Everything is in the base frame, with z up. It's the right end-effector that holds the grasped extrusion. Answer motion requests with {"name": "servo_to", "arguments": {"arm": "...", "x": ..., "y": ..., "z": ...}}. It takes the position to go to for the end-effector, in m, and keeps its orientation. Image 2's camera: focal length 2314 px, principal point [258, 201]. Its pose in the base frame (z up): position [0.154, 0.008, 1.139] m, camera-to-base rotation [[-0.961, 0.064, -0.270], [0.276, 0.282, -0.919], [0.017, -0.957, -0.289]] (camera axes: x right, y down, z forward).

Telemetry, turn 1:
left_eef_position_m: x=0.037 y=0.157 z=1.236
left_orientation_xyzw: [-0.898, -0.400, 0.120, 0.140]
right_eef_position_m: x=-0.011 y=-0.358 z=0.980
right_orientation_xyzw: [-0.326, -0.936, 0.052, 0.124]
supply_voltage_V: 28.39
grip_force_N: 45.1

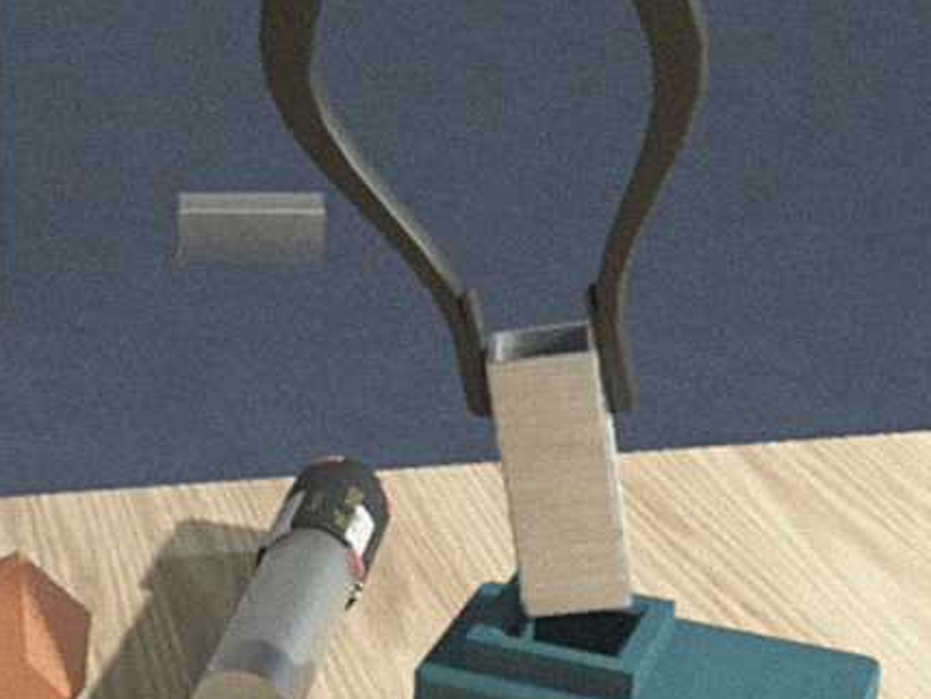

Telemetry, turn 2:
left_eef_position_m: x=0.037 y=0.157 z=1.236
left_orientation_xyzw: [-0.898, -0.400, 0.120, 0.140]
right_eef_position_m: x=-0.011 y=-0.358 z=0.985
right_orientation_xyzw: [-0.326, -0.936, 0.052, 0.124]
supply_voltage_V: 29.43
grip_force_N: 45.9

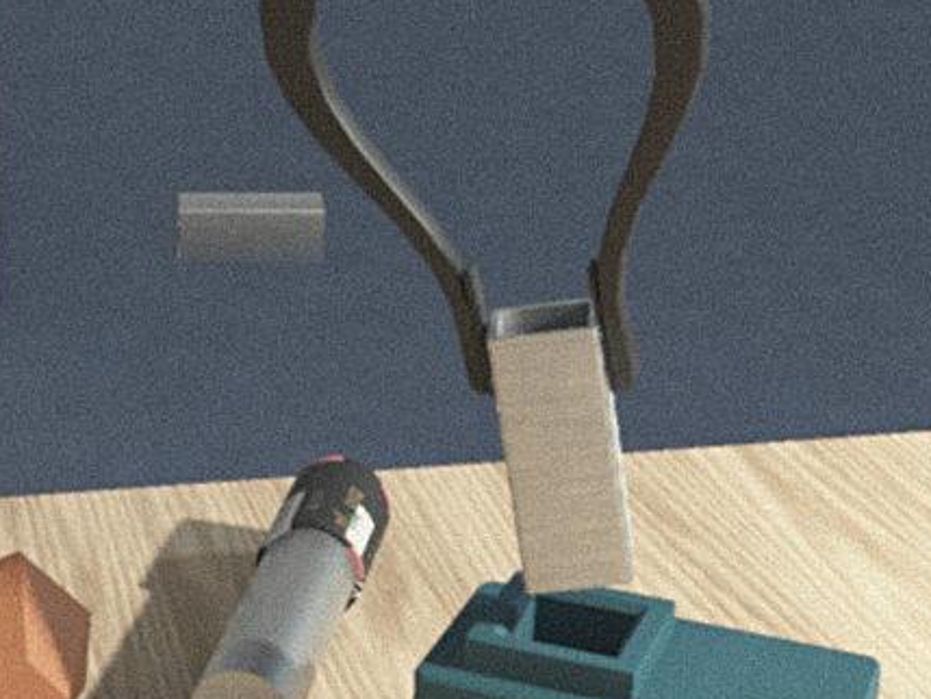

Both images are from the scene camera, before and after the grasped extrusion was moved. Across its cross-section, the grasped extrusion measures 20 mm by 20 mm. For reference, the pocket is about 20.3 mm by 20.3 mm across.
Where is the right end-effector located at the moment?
x=-0.011 y=-0.358 z=0.985
